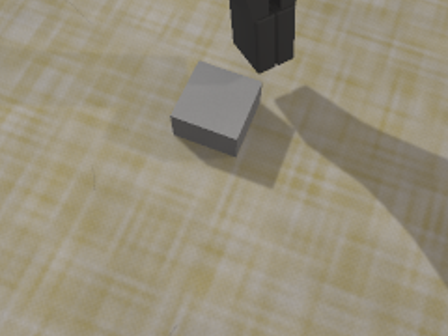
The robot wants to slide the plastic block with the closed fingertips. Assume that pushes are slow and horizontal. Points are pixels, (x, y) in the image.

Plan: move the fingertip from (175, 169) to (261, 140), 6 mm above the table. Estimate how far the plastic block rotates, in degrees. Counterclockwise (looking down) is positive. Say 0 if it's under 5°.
37
